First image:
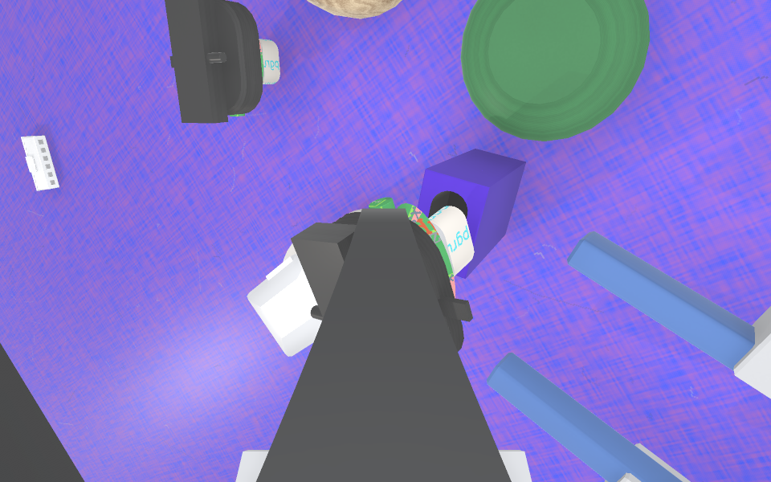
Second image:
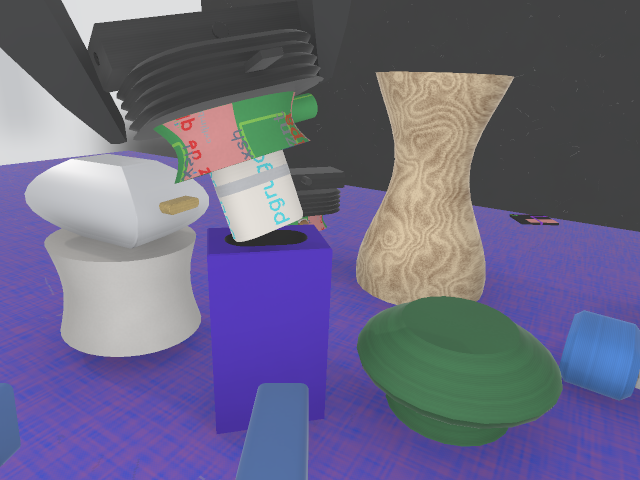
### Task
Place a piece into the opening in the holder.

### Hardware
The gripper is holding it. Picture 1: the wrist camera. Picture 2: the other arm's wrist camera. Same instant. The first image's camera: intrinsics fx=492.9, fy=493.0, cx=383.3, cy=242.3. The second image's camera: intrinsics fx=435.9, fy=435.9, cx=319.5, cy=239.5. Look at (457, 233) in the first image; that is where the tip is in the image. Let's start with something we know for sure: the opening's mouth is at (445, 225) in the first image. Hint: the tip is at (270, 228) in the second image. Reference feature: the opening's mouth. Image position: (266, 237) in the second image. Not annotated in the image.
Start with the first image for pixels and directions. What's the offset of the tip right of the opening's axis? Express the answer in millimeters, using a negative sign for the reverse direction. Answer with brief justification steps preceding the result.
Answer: Tip at (457, 233), opening at (445, 225)
Gap along the axis ≈ 4.9 mm
Pushed straight in, it lands at (462, 229)
Its miss has a component of 17.3 px right
Scale that way ≈ 2.74 px/mm
Offset = 17.3 / 2.74 = 6.3 mm
So: 6.3
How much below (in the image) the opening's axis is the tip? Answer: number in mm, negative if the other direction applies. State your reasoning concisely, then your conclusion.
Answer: Tip at (457, 233), opening at (445, 225)
Gap along the axis ≈ 4.9 mm
Pushed straight in, it lands at (462, 229)
Its miss has a component of 2.5 px down in the image
Scale that way ≈ 2.73 px/mm
Offset = 2.5 / 2.73 = 0.9 mm
So: 0.9
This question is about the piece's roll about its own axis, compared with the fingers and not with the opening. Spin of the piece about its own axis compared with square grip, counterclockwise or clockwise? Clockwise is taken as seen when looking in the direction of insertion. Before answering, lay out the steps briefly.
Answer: Across its tip, its midline runs from (450, 206) to (464, 259)
Square in the fingers, that would run from (460, 208) to (455, 256)
So it's rolled about 22° counterclockwise
So: Counterclockwise
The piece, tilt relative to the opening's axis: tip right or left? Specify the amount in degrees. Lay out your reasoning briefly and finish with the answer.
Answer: Tip at (457, 233)
10 mm back along its center line: (441, 247)
If it were straight, that would be at (447, 241)
The difference has a component of 7.1 px left
At about 2.94 px/mm, that's 7.1 / 2.94 = 2.4 mm
Its rear end leans asin(2.4 / 10) = 14° that way, so its tip points right
So: Right, 14°
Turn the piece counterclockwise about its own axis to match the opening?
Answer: No
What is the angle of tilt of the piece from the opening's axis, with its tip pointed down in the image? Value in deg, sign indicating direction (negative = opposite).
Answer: -15
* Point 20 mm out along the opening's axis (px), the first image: (423, 240)
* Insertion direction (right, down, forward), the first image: [0.45, -0.28, 0.85]
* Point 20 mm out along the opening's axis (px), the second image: (266, 171)
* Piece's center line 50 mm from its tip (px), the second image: (207, 47)
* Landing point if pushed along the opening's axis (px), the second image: (270, 244)
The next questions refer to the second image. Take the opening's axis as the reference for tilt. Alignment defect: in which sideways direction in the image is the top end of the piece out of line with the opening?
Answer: Left
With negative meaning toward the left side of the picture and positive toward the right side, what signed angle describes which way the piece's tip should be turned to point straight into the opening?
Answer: -19°
